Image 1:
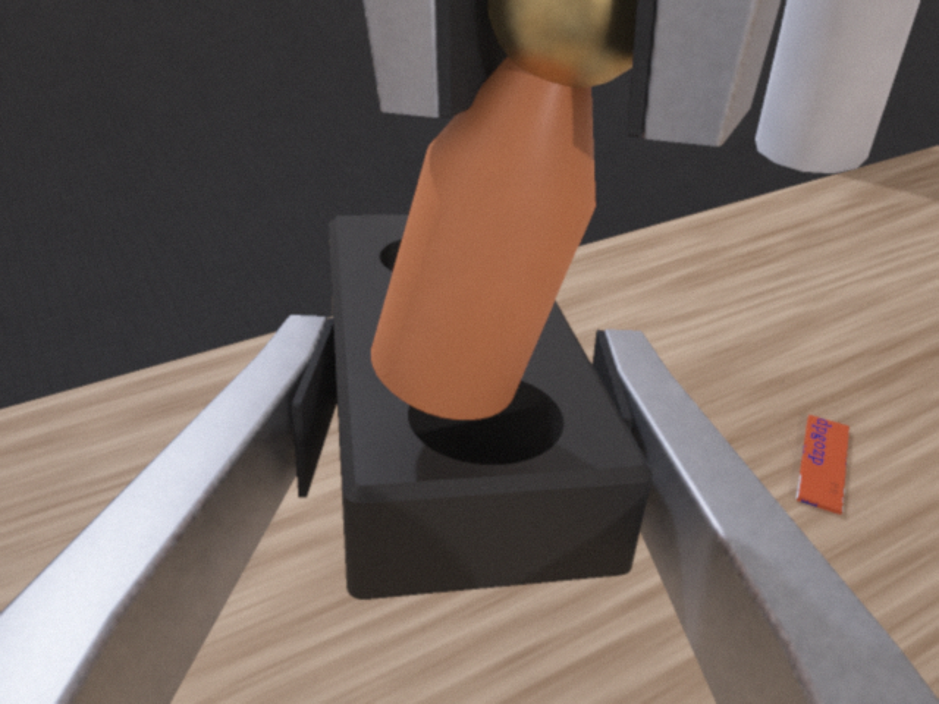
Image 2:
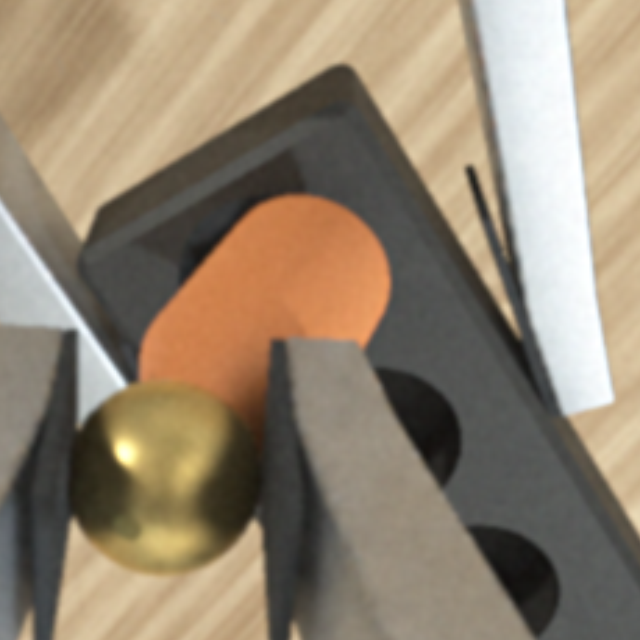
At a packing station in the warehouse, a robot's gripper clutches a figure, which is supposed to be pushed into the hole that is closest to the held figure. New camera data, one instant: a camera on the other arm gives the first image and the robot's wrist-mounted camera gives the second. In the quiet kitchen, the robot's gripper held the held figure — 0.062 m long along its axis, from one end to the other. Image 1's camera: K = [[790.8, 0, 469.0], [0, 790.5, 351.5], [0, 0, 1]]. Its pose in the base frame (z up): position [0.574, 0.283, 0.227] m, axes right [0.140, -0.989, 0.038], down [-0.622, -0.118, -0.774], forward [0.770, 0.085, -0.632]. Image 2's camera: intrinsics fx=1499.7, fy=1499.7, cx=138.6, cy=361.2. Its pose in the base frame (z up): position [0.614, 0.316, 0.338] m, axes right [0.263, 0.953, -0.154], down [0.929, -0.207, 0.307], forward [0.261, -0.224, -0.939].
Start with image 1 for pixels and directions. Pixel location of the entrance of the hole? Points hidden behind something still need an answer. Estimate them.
(485,415)

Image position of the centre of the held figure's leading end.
(443,370)

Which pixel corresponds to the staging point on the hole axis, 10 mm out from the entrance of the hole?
(490,359)

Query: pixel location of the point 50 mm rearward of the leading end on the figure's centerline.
(567,20)

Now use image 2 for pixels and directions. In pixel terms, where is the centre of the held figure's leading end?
(306,274)

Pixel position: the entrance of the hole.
(266,279)

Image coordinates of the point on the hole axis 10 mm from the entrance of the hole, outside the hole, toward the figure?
(263,309)

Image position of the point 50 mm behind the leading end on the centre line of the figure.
(173,463)

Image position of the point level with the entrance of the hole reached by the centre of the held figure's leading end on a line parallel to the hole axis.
(307,247)

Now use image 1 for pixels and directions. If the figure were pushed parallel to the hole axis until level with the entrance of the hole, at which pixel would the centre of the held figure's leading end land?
(441,422)

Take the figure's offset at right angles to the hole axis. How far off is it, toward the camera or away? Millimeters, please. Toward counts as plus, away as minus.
+2.4 mm

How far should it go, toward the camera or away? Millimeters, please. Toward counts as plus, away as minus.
-2.4 mm

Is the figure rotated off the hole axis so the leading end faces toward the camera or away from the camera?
Away

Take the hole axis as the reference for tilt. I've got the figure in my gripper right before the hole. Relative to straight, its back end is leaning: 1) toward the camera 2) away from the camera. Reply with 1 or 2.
1

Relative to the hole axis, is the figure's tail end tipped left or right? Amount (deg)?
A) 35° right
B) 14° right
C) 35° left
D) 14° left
B

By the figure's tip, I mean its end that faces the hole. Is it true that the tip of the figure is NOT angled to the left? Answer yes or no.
no

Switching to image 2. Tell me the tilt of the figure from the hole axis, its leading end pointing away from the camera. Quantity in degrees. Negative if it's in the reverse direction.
-1
